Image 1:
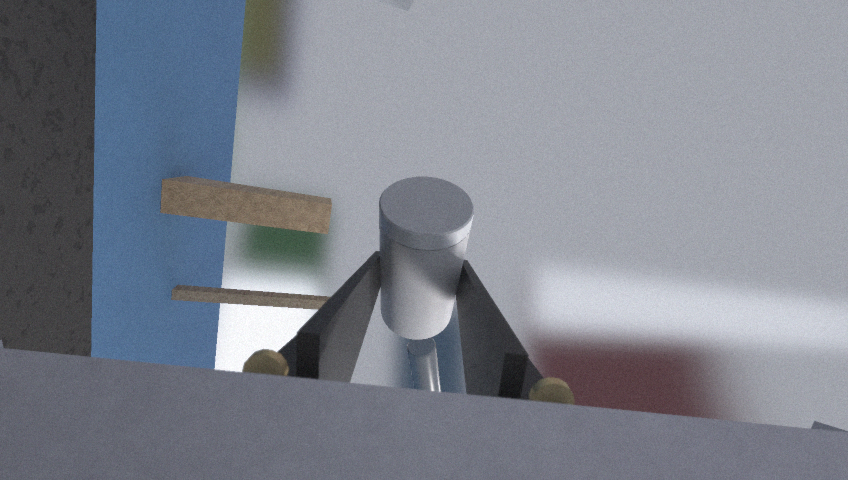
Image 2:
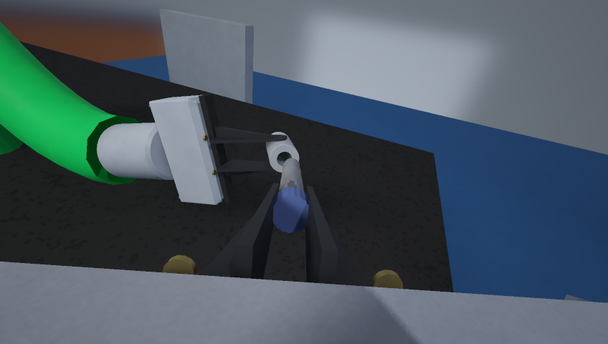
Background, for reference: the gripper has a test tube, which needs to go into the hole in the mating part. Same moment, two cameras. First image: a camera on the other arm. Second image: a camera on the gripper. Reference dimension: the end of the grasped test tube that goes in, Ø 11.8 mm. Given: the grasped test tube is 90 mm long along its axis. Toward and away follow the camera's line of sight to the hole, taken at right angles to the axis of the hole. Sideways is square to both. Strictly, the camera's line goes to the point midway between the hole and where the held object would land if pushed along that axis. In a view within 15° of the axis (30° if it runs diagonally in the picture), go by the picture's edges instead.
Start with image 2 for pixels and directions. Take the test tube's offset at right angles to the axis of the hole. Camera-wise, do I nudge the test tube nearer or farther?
farther
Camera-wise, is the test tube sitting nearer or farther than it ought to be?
nearer
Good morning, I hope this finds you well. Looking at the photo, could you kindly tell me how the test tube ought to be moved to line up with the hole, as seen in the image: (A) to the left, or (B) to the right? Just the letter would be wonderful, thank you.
A
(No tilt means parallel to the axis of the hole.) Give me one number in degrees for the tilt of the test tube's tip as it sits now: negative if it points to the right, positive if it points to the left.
-5°
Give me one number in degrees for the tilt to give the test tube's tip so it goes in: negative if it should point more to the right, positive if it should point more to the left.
+5°
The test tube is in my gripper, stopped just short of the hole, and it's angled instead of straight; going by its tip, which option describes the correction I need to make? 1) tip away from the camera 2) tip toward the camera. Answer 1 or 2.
2
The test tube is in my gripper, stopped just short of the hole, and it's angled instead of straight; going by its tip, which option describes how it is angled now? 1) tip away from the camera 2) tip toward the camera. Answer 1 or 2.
1
